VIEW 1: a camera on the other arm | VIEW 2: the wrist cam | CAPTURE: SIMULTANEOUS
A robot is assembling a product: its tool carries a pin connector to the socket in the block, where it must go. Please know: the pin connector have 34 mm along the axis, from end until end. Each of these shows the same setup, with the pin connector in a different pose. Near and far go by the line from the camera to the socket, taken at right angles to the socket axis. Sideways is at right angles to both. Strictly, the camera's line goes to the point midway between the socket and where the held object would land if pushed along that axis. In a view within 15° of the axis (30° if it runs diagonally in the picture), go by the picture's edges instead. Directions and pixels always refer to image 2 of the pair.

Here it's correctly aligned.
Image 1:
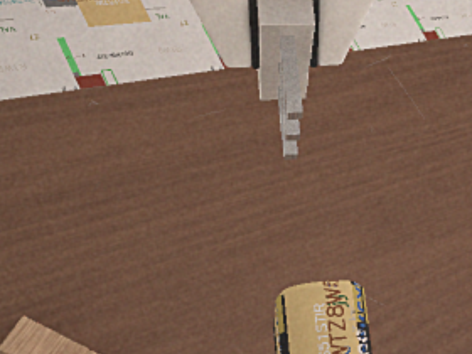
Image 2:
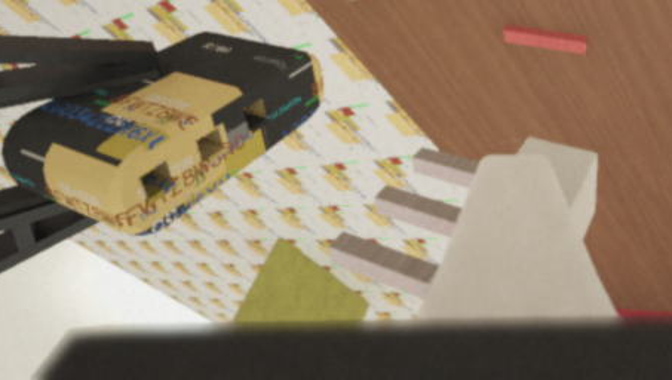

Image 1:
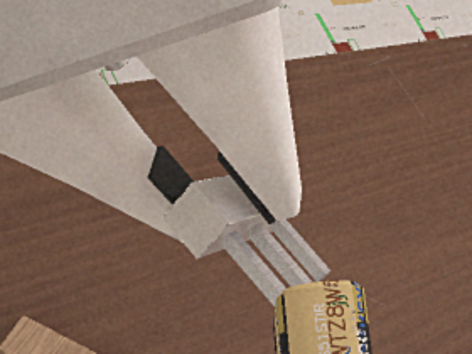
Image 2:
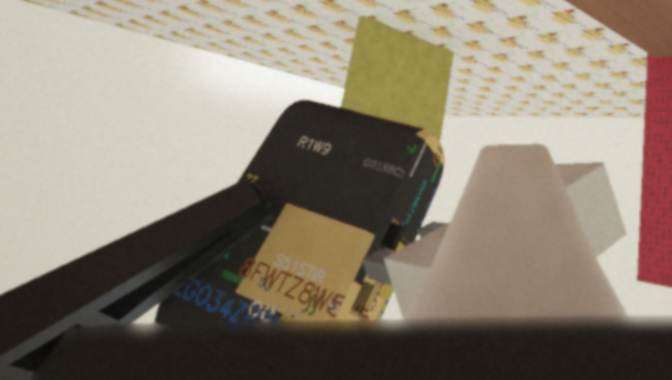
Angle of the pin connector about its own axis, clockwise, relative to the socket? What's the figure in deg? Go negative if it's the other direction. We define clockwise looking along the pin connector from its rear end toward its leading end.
40

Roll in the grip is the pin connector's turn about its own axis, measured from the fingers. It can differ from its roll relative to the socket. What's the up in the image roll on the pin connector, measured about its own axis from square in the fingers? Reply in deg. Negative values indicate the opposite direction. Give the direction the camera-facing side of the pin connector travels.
6

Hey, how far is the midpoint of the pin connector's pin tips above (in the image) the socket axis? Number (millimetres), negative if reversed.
14.1

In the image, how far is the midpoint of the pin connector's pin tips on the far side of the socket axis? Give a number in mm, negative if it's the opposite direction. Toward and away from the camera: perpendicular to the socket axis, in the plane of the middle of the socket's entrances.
2.2

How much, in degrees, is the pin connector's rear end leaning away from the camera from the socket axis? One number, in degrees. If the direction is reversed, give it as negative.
-35

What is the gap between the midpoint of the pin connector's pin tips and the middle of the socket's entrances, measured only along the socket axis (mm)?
6.5 mm

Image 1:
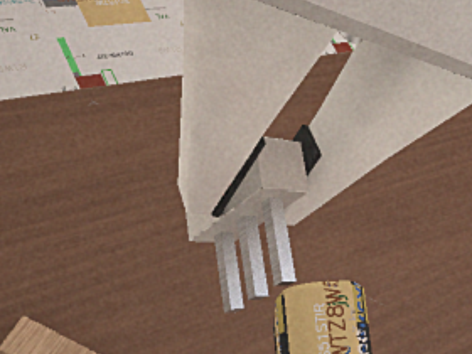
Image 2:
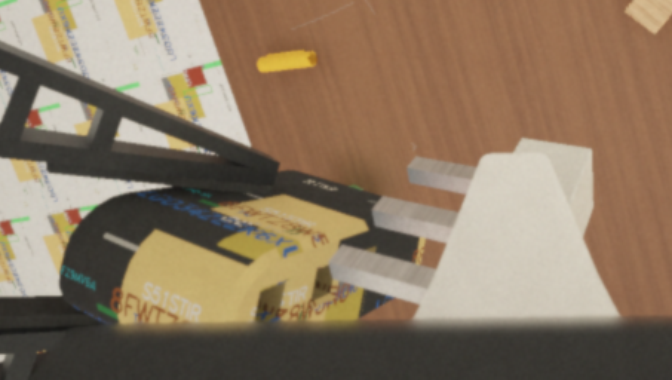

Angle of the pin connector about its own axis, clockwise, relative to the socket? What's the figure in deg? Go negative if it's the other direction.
-31

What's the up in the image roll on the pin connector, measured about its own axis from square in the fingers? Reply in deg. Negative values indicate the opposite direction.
0

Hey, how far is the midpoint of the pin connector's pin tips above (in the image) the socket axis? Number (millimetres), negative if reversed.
13.3

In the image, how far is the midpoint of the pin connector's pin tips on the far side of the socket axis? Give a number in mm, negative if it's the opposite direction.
1.7

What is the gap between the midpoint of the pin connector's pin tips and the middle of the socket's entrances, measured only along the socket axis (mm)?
3.4 mm

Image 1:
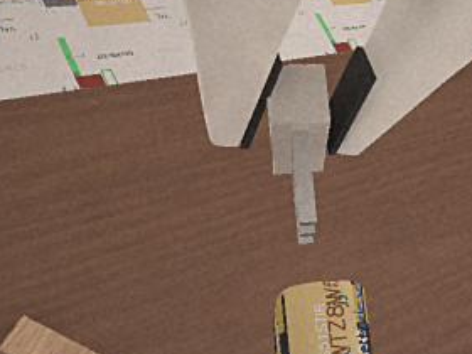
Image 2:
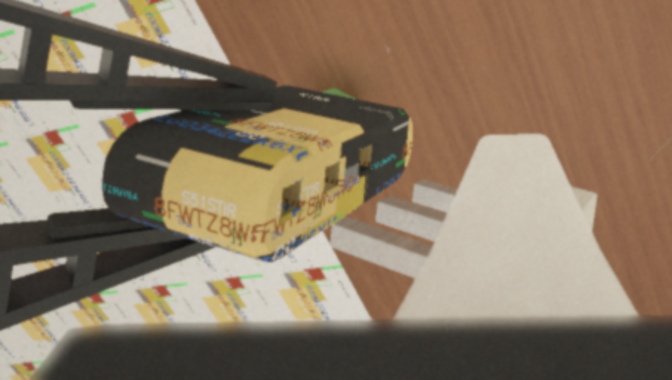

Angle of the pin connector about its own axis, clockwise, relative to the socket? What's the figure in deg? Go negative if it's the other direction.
3

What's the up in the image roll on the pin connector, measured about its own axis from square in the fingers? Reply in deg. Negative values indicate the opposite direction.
23

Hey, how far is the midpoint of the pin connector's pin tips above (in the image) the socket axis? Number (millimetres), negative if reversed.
-3.1

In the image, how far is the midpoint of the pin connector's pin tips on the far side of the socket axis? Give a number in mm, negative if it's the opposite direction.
-5.2

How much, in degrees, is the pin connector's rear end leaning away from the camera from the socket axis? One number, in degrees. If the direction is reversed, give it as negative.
-5

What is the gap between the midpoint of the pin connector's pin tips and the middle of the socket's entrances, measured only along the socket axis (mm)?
14.4 mm

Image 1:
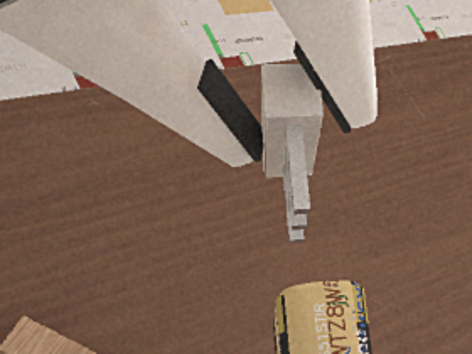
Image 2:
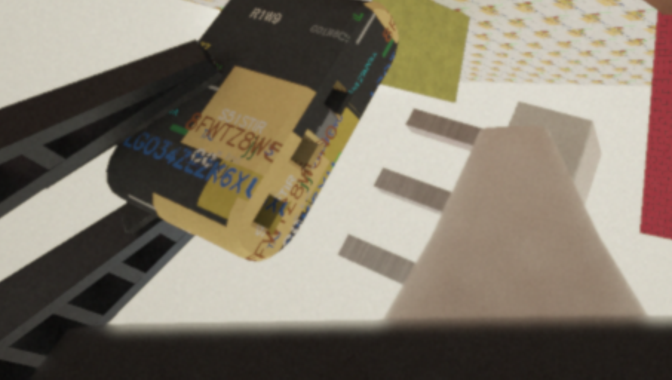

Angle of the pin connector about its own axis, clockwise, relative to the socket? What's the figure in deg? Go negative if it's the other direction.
0

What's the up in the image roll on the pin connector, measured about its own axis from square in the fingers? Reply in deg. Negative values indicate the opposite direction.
-32

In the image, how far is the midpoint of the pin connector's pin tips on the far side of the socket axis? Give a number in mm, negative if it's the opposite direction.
-0.7

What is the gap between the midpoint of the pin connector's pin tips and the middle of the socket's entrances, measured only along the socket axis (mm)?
18.2 mm

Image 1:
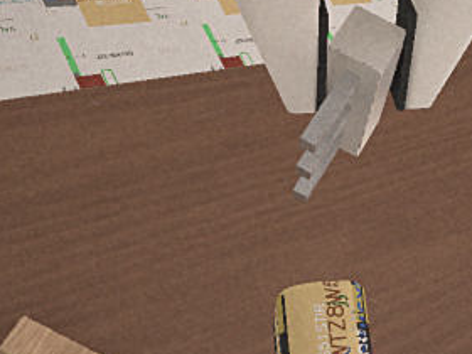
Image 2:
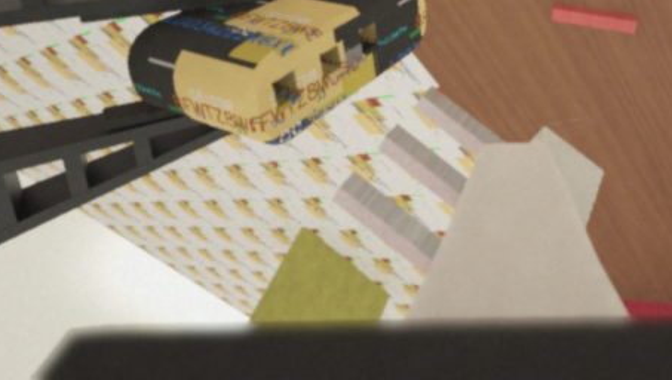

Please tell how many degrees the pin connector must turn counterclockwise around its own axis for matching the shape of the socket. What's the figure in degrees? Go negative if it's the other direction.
0

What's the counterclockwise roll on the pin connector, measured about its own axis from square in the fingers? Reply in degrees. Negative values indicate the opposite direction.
2

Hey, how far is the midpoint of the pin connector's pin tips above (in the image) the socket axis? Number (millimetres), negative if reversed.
-10.1

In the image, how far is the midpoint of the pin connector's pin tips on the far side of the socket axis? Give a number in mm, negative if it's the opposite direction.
-12.6

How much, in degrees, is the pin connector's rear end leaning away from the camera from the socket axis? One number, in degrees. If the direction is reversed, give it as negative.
27

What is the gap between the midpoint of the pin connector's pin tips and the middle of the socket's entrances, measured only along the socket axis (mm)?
25.9 mm
